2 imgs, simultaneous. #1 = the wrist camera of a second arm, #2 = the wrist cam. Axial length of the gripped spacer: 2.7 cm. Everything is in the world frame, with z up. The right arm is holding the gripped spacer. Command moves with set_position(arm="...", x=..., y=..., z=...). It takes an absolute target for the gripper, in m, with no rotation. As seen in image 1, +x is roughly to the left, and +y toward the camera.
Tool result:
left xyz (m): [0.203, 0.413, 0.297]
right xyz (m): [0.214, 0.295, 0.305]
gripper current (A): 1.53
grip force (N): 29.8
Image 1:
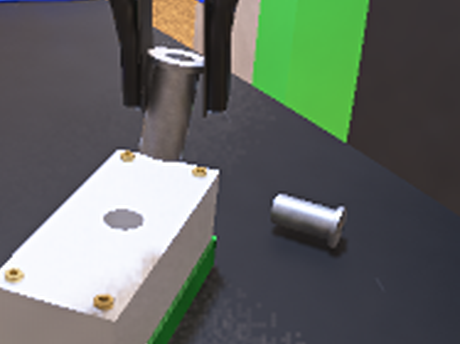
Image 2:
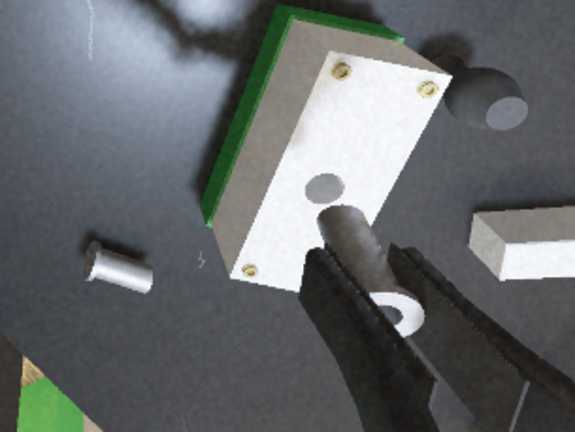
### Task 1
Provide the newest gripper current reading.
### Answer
1.53 A
